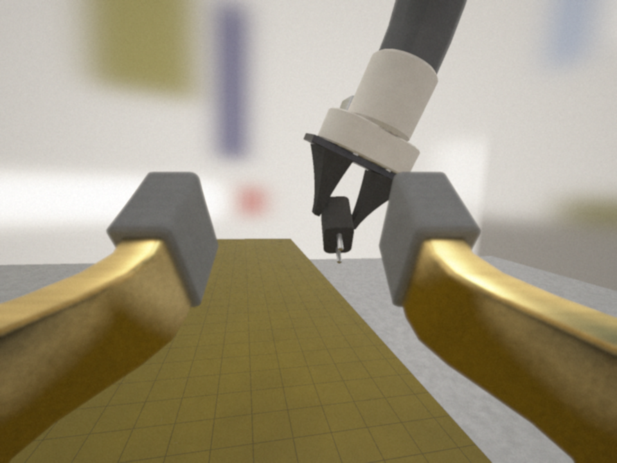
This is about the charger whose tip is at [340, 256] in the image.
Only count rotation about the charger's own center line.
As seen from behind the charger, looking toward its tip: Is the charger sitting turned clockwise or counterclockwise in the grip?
clockwise
